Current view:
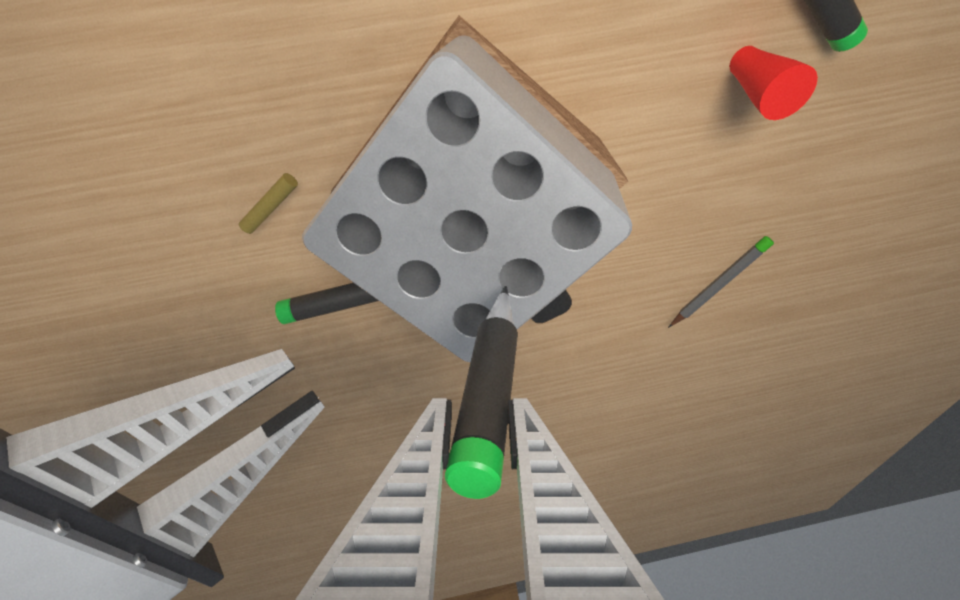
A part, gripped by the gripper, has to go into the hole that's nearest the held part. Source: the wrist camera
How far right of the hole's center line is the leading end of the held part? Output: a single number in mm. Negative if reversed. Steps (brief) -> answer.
Leading end at (505, 287), hole at (521, 278)
Gap along the axis ≈ 1.9 mm
Pushed straight in, it lands at (505, 284)
Its miss has a component of 15.0 px left
Scale that way ≈ 2.33 px/mm
Offset = 15.0 / 2.33 = 6.4 mm
Answer: -6.4
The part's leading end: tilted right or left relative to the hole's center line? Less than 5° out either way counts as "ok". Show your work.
Leading end at (505, 287)
50 mm back along its center line: (492, 364)
If it were straight, that would be at (497, 364)
The difference has a component of 5.2 px left
At about 2.9 px/mm, that's 5.2 / 2.9 = 1.8 mm
Its tail end leans asin(1.8 / 50) = 2° that way, so its leading end points right
Answer: ok
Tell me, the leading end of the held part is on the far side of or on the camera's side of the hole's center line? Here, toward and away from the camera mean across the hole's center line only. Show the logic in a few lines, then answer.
Leading end at (505, 287), hole at (521, 278)
Gap along the axis ≈ 1.9 mm
Pushed straight in, it lands at (505, 284)
Its miss has a component of 7.7 px away from the camera
Scale that way ≈ 1.98 px/mm
Offset = 7.7 / 1.98 = 3.9 mm
Answer: far side
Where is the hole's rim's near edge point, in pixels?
(523, 258)
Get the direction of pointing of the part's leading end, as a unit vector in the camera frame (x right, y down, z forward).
[0.13, -0.53, 0.84]
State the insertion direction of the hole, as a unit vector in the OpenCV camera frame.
[0.10, -0.53, 0.84]
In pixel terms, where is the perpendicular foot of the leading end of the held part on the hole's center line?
(521, 280)
